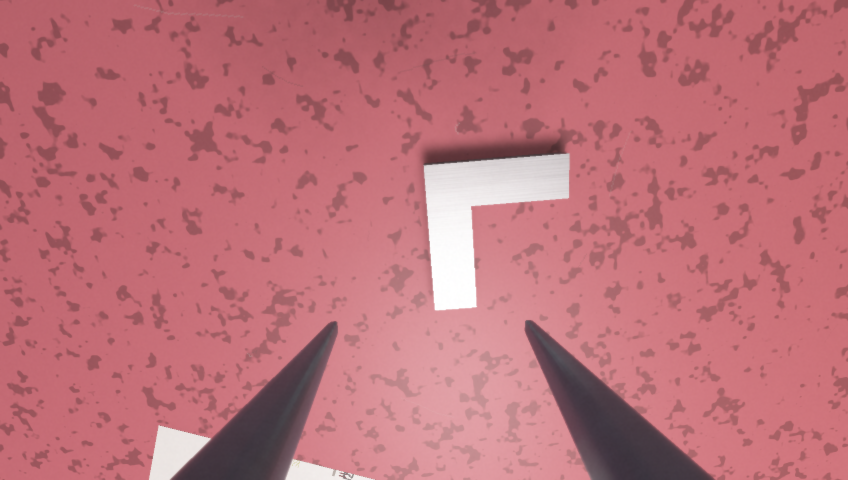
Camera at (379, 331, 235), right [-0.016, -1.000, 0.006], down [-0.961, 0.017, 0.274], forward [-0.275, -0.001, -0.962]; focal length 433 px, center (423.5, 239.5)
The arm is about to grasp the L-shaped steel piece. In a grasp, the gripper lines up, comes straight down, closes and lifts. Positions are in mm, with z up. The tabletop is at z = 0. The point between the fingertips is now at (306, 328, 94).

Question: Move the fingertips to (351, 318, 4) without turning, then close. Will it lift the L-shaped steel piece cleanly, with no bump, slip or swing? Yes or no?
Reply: No

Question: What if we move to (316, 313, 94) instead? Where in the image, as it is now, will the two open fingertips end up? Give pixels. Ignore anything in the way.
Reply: (381, 302) and (571, 301)

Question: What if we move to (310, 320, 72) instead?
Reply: (368, 292) and (533, 290)

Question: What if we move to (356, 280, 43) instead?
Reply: (461, 168) and (613, 167)

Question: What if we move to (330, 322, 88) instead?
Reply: (355, 260) and (543, 258)

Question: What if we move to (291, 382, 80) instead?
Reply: (213, 347) and (381, 346)

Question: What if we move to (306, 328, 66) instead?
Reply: (351, 295) and (511, 294)

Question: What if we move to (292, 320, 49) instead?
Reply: (376, 309) and (519, 308)

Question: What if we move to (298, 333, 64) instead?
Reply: (342, 313) and (498, 312)
